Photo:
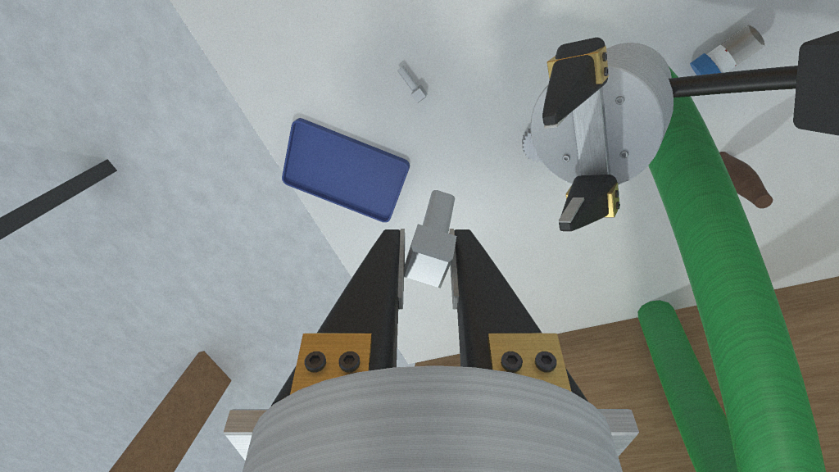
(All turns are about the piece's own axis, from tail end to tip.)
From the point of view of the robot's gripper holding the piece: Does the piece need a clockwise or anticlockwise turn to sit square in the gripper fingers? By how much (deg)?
anticlockwise, 15°

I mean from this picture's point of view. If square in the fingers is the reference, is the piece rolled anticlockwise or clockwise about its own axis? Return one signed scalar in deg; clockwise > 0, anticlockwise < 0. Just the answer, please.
15

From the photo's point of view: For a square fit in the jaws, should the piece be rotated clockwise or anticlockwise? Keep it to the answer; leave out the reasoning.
anticlockwise
